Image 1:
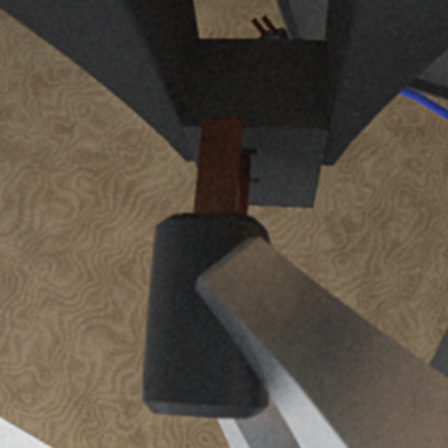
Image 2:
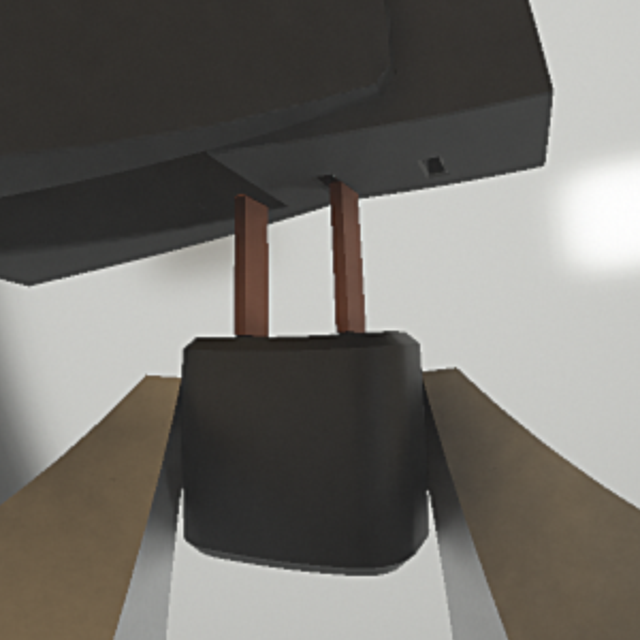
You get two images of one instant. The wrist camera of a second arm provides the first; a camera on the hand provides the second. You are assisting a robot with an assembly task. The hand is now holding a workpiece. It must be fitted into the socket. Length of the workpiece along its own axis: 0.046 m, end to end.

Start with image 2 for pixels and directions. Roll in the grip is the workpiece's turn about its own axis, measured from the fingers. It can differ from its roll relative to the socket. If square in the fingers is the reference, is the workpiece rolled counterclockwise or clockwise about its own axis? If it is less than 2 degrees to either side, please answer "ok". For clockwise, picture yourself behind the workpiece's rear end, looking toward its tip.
counterclockwise

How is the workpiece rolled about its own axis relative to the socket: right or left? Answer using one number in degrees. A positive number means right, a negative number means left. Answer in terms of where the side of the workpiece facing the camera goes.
-3

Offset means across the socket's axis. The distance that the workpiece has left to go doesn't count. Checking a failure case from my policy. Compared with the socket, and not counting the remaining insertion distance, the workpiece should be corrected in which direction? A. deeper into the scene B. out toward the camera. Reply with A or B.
B

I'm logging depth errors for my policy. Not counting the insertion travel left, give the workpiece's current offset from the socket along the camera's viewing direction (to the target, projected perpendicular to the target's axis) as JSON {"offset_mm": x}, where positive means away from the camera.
{"offset_mm": 4}
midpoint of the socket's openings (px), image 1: (240, 167)
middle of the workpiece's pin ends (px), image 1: (228, 138)
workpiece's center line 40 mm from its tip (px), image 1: (212, 377)
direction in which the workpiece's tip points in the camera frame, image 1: [0.05, -0.99, 0.10]
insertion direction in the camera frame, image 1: [0.05, -0.99, 0.10]
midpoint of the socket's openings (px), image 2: (381, 177)
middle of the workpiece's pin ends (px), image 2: (296, 193)
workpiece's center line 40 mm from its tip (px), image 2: (305, 510)
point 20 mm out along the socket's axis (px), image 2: (393, 345)
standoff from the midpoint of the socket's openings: 0 mm
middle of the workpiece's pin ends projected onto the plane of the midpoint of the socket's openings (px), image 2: (296, 192)
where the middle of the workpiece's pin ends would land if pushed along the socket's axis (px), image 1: (228, 138)

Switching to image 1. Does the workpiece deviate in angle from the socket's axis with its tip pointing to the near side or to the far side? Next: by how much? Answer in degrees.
0 degrees

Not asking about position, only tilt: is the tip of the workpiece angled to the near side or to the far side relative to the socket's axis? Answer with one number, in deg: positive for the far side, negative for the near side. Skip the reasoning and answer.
0
